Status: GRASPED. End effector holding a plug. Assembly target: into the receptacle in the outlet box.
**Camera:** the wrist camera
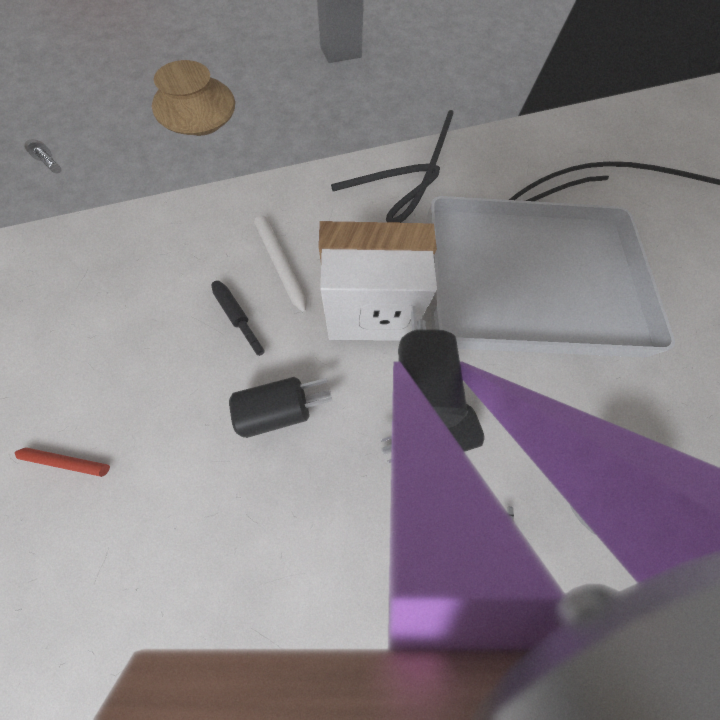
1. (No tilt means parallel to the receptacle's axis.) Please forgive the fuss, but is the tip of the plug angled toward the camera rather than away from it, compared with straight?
No
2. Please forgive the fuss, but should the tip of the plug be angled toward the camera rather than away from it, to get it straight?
Yes
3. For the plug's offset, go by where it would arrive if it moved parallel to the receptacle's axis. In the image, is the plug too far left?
No
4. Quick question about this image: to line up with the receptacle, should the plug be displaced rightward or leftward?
It should be displaced leftward.
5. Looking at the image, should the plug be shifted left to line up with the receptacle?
Yes
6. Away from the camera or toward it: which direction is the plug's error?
Toward the camera.
